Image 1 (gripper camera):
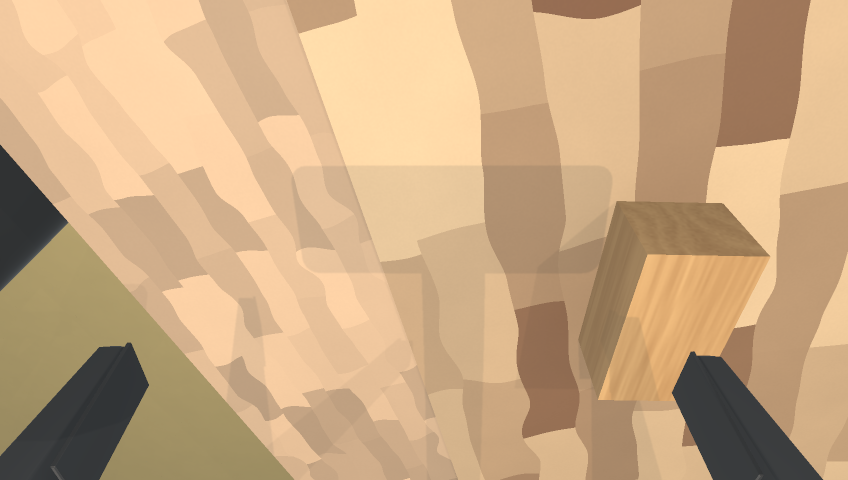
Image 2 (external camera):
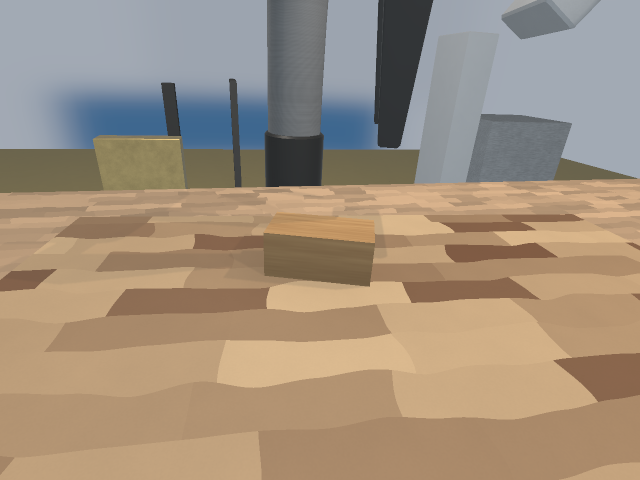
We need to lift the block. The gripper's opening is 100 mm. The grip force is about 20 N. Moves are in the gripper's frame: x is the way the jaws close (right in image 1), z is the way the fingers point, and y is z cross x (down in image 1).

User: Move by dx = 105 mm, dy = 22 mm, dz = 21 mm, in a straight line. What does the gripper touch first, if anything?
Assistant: Nothing

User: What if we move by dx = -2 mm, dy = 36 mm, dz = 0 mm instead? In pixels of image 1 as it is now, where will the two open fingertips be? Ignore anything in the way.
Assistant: (175, 471) and (621, 477)

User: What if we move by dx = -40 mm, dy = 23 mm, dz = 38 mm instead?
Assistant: (76, 309) and (451, 316)

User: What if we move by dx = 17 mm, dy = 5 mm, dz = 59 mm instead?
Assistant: (297, 214) and (649, 221)

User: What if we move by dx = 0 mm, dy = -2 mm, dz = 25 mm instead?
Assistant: (187, 271) and (639, 279)
